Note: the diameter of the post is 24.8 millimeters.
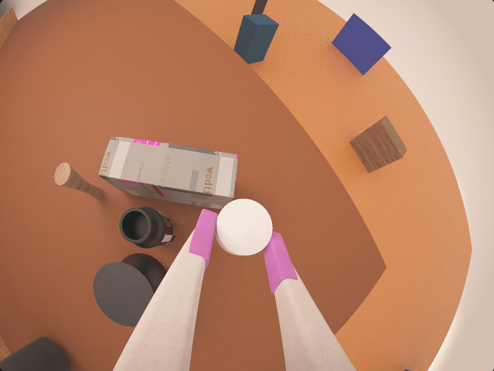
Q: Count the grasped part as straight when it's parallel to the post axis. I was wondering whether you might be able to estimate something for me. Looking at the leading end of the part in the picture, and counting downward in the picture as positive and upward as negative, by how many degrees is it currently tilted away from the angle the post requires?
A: +5°
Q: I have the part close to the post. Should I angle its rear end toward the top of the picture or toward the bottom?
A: Bottom
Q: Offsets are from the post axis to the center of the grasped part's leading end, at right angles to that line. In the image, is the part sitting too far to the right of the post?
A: Yes
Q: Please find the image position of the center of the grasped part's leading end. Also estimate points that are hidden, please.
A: [240, 229]
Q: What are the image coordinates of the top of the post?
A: [134, 225]
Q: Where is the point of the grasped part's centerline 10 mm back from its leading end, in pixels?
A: [244, 227]
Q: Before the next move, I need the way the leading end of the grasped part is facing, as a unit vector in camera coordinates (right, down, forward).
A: [-0.27, 0.35, 0.90]
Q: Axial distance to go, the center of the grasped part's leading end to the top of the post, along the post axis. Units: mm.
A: 23.1 mm
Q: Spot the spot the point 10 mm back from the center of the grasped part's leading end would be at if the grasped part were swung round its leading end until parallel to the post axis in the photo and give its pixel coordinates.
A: [244, 228]
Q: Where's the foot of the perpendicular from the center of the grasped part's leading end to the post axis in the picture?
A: [122, 222]
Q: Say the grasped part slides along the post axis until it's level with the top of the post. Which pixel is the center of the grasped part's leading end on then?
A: [233, 230]
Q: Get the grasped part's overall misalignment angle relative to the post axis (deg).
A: 5°
